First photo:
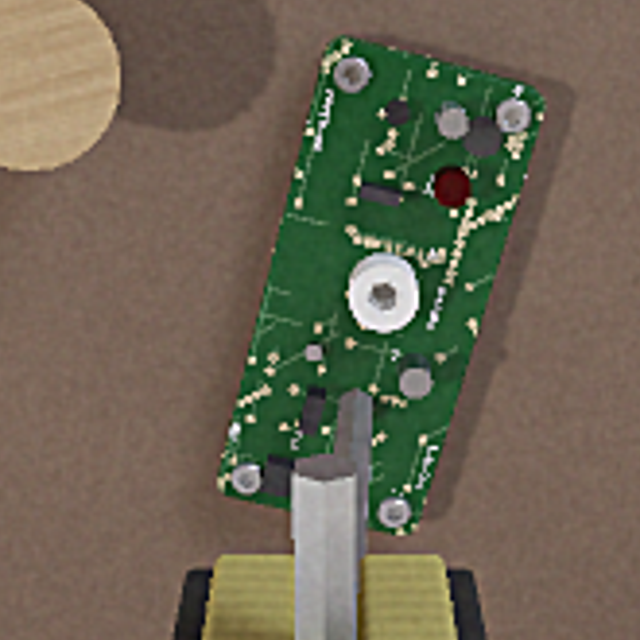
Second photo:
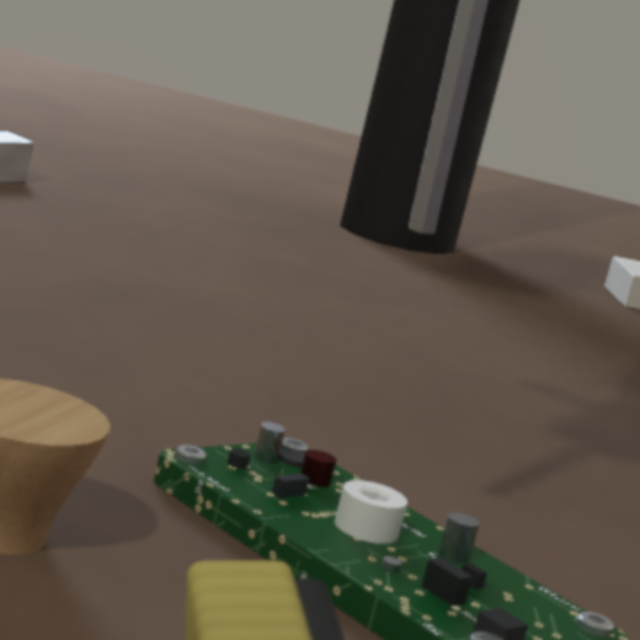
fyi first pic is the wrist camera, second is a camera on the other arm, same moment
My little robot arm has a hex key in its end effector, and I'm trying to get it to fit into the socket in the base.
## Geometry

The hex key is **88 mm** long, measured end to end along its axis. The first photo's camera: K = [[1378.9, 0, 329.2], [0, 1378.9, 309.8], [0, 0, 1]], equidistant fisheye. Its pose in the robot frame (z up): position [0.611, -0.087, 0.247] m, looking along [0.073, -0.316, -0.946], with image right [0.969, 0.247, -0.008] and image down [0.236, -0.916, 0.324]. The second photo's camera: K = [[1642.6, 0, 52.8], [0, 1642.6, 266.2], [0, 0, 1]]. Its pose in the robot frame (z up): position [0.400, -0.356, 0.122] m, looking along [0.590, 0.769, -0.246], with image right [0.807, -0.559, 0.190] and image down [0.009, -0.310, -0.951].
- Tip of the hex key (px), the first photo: (356, 405)
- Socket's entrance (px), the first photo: (384, 298)
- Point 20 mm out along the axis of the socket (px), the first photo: (387, 337)
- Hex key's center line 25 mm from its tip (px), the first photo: (350, 481)
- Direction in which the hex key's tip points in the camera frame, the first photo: [0.05, -0.32, 0.95]
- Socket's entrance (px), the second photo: (375, 494)
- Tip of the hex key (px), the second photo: (421, 230)
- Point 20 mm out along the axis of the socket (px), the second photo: (400, 397)
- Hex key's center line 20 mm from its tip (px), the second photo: (445, 124)
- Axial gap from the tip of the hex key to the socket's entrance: 53 mm
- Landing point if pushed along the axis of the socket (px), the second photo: (353, 495)
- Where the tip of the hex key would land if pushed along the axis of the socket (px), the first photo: (353, 289)

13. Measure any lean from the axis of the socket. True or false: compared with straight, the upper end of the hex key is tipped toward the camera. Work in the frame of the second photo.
True

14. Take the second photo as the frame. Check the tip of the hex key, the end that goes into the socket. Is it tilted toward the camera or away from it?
Away from it

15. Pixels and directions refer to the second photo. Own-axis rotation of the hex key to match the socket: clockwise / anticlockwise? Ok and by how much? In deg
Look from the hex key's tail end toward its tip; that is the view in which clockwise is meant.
Hard to tell from this view: probably between 38° clockwise and 10° clockwise. A closer look or another angle would help.

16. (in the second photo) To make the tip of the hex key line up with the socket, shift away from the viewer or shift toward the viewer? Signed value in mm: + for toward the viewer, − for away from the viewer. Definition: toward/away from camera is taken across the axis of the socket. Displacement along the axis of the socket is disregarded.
-4

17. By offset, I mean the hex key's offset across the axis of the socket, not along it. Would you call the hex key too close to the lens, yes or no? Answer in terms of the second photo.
Yes

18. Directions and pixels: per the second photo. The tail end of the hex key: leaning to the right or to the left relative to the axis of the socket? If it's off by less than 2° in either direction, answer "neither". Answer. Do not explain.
neither

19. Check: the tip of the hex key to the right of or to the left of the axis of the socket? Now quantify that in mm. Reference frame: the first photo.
5 mm left

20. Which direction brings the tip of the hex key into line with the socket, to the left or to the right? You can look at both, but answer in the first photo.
Right
